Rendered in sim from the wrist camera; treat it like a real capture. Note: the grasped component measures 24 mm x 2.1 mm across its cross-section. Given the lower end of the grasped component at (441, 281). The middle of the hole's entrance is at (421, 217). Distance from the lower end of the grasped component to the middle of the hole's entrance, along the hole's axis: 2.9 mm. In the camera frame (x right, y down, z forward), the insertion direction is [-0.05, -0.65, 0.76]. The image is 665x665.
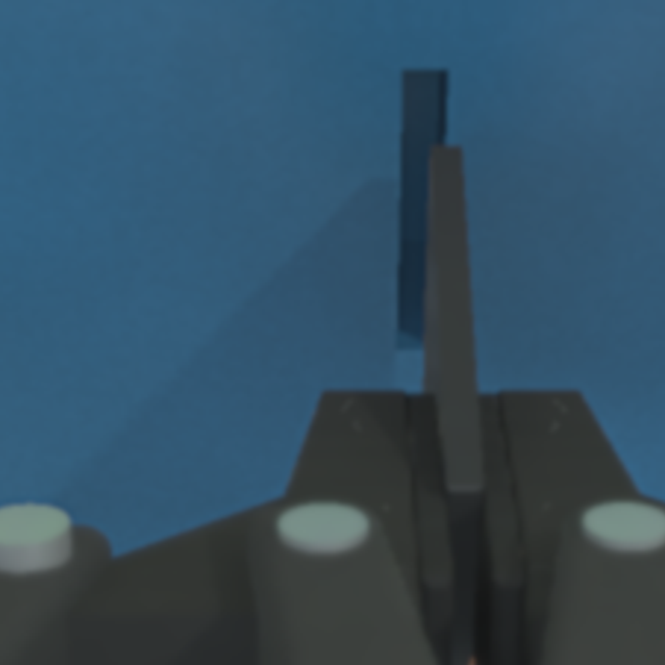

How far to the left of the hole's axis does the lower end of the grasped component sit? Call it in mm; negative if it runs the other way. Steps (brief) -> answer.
Leading end at (441, 281), hole at (421, 217)
Gap along the axis ≈ 2.9 mm
Pushed straight in, it lands at (439, 255)
Its miss has a component of 17.1 px to the right
Scale that way ≈ 14.17 px/mm
Offset = 17.1 / 14.17 = 1.2 mm
Final answer: -1.2
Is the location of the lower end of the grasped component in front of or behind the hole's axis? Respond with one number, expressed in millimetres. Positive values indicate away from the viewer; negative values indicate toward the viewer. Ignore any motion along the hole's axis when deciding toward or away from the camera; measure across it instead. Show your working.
Leading end at (441, 281), hole at (421, 217)
Gap along the axis ≈ 2.9 mm
Pushed straight in, it lands at (439, 255)
Its miss has a component of 38.7 px away from the viewer
Scale that way ≈ 11.01 px/mm
Offset = 38.7 / 11.01 = 3.5 mm
Final answer: 3.5
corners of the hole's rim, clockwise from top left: (402, 69), (449, 69), (438, 349), (396, 349)
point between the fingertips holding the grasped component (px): (450, 486)
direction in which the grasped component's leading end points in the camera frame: [-0.05, -0.65, 0.76]
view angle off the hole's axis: 38°
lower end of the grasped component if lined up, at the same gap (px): (422, 243)
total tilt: 0°
